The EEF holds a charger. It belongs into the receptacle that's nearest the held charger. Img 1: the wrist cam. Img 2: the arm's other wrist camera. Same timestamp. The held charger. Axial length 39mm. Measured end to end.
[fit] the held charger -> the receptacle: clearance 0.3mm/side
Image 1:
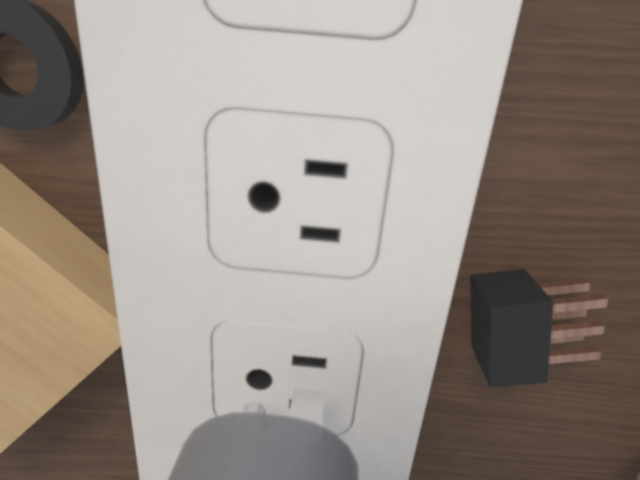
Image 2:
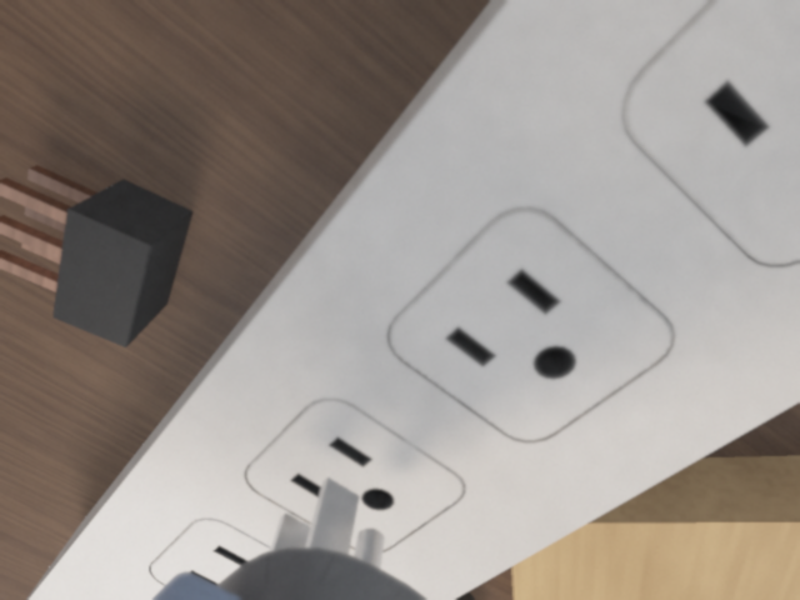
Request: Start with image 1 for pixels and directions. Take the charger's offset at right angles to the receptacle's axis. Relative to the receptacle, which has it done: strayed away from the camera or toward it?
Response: away

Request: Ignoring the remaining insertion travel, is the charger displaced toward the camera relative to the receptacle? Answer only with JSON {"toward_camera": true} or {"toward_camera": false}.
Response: {"toward_camera": false}

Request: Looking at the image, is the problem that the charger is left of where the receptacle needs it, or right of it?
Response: It's right of it.
